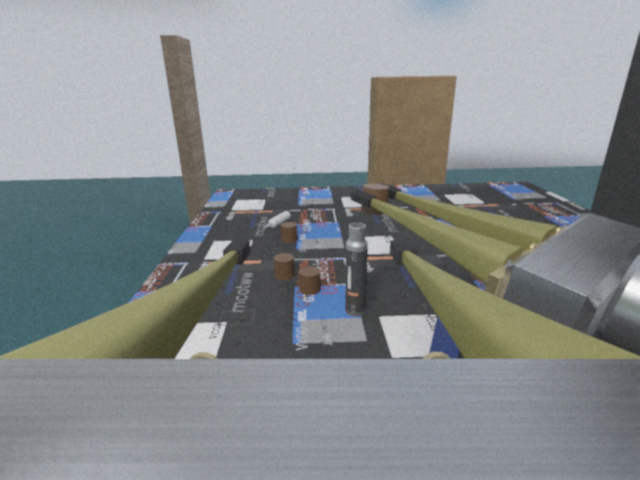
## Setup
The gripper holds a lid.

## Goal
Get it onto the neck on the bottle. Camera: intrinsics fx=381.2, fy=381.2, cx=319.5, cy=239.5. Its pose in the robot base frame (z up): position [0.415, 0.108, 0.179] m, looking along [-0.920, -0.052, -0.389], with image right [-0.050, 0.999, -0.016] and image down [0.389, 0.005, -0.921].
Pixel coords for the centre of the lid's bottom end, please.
[373, 211]

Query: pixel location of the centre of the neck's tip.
[357, 225]

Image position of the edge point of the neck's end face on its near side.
[357, 228]

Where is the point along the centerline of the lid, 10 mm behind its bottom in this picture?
[374, 198]

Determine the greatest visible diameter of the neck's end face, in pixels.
17

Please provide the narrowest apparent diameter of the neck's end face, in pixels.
6

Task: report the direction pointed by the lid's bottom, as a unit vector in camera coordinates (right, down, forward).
[-0.04, 0.94, 0.34]

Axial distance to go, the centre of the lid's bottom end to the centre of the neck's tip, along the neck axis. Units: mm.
8.2 mm

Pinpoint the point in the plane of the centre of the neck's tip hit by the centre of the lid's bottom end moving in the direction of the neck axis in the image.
[373, 221]

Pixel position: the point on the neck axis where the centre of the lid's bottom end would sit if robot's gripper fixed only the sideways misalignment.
[357, 215]

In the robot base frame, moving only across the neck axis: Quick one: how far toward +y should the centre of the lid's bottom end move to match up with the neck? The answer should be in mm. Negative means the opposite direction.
-12.7

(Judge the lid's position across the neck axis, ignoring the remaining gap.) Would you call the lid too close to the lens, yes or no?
No

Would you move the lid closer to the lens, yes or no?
Yes

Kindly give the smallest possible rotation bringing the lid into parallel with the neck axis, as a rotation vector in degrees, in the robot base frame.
[3, 3, 0]

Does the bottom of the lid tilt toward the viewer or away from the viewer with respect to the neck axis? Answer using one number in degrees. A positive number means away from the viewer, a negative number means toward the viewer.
-4

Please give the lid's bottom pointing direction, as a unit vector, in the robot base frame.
[0.06, -0.05, -1.00]

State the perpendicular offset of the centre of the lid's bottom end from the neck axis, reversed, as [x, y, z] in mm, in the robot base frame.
[8.7, -12.7, 0.0]

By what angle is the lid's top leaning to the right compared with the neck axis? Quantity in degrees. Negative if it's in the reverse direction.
3

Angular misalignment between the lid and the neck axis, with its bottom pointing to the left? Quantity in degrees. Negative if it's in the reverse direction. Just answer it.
3

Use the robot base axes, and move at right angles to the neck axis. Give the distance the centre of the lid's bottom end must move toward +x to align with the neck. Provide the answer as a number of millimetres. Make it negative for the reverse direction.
8.7
